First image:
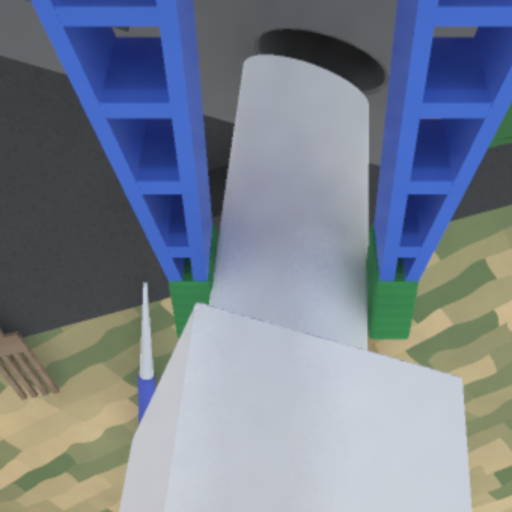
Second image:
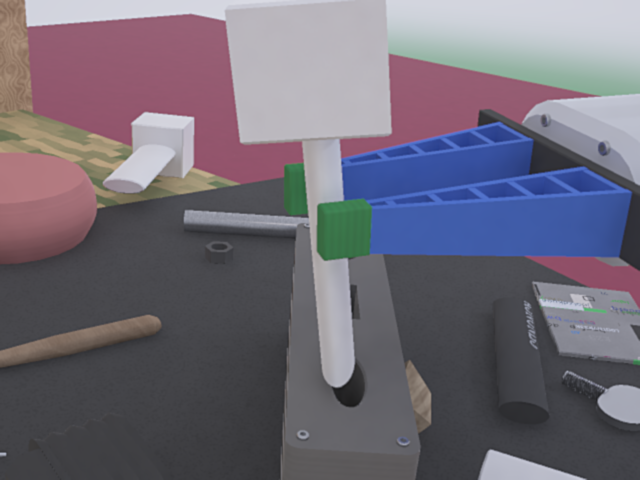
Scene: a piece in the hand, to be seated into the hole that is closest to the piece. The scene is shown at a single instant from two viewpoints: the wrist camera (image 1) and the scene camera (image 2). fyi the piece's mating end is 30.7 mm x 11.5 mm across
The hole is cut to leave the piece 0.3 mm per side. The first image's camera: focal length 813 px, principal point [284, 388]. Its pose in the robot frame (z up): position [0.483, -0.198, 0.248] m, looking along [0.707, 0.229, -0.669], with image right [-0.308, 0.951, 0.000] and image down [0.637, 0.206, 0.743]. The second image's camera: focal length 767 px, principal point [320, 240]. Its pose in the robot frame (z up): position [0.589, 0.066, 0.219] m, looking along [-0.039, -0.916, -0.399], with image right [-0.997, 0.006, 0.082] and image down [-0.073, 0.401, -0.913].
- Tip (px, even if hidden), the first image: [307, 84]
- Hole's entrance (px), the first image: [322, 62]
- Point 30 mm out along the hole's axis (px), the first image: [327, 131]
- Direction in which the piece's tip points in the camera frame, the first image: [0.06, -0.83, 0.55]
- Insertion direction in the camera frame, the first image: [0.00, -0.74, 0.67]
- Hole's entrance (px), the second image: [348, 379]
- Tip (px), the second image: [338, 364]
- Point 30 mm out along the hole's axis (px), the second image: [356, 305]
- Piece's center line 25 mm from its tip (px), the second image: [333, 301]
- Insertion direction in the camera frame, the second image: [-0.08, 0.91, 0.40]
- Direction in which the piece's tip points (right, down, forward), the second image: [0.08, 0.92, 0.39]
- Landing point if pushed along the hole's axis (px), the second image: [337, 374]
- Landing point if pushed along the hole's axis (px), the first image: [306, 74]
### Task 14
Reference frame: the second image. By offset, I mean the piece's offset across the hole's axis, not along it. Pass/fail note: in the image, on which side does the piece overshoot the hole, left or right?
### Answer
Left
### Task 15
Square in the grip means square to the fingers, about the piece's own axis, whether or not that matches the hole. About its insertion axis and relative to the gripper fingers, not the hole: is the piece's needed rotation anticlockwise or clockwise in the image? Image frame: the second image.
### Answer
anticlockwise
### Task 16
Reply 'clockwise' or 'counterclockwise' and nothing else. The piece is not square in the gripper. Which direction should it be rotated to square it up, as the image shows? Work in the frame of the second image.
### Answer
counterclockwise
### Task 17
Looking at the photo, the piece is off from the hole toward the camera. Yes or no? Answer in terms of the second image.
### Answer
No
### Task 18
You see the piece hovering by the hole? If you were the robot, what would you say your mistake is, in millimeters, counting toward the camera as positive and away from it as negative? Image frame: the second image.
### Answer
-2.1 mm
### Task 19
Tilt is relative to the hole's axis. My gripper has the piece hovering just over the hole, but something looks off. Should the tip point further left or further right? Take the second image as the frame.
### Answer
Further left.
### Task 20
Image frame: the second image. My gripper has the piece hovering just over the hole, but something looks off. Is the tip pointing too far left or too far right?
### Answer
Too far right.
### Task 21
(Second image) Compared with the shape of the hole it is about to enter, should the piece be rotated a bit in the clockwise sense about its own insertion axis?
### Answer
No
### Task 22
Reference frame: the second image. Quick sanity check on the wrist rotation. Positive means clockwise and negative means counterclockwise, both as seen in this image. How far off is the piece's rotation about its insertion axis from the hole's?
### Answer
3°
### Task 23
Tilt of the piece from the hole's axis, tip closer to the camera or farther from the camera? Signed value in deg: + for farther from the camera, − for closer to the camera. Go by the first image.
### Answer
-8
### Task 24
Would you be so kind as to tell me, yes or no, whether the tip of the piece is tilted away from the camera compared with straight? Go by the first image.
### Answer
No
